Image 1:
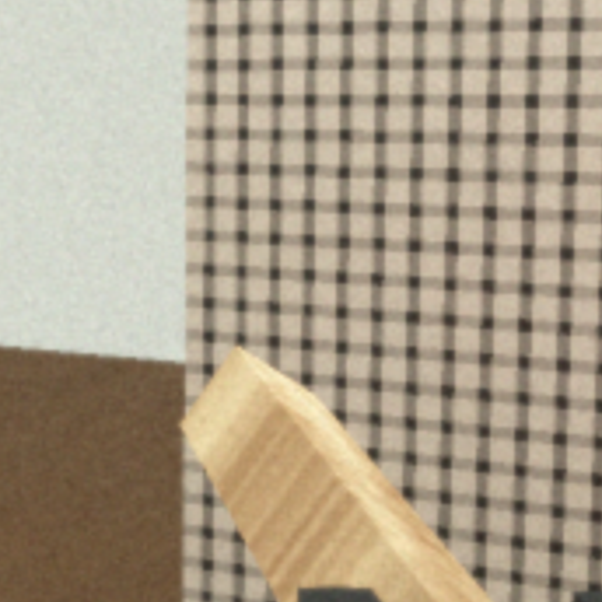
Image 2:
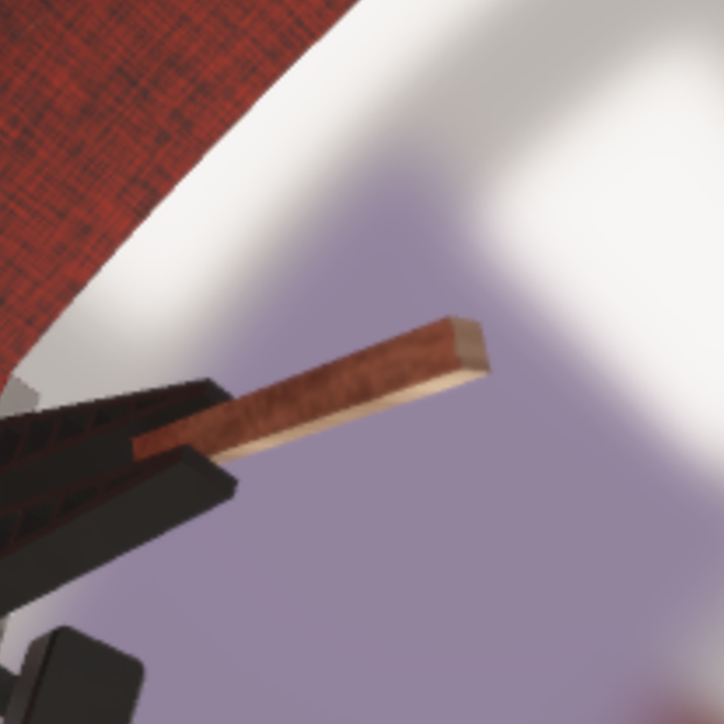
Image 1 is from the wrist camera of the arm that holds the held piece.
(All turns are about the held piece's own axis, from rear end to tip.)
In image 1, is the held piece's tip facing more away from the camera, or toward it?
Away
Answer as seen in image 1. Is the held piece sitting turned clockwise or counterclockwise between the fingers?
Clockwise
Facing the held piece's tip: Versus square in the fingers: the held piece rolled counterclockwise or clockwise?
Counterclockwise
